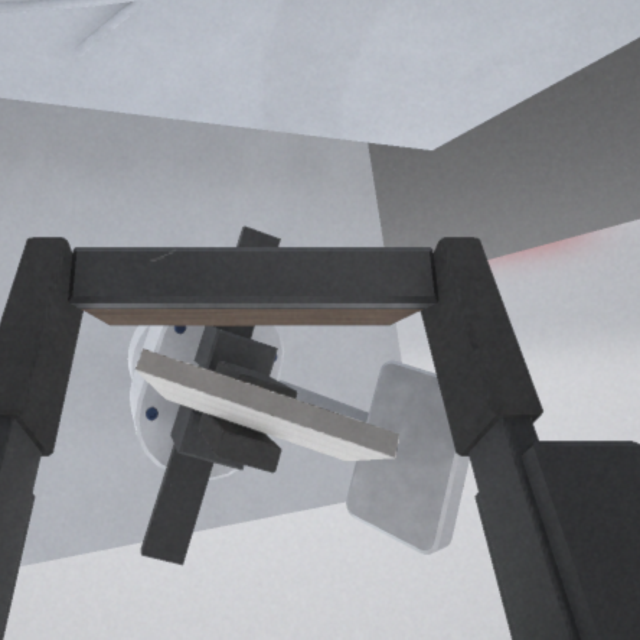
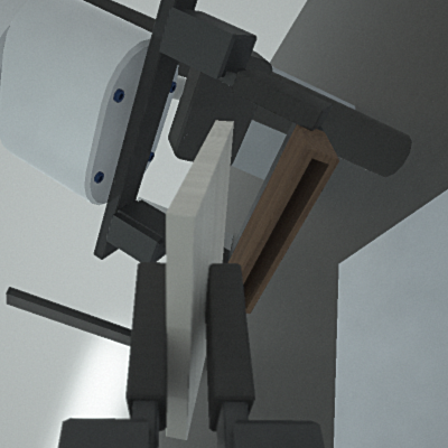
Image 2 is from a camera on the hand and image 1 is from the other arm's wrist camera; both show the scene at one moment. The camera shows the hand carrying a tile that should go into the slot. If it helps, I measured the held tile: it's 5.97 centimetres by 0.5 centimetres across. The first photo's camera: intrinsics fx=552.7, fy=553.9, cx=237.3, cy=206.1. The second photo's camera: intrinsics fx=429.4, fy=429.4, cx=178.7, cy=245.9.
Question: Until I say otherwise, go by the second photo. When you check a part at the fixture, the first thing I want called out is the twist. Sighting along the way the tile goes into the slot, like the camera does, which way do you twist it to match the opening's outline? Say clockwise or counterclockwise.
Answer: clockwise
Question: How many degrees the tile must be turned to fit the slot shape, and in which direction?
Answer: 17.8° clockwise
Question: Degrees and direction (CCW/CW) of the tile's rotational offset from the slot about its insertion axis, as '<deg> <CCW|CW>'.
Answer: 17.8 CCW
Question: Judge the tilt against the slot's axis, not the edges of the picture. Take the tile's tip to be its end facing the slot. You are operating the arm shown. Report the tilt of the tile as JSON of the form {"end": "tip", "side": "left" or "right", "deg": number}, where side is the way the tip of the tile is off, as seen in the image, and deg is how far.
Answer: {"end": "tip", "side": "right", "deg": 5.6}
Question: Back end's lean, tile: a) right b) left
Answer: b
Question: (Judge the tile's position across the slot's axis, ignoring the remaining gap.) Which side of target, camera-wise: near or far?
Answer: Near.
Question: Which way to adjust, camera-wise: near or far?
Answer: Far.
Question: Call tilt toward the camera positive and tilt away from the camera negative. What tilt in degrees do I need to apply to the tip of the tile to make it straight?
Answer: +2.6°
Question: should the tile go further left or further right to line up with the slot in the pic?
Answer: further right
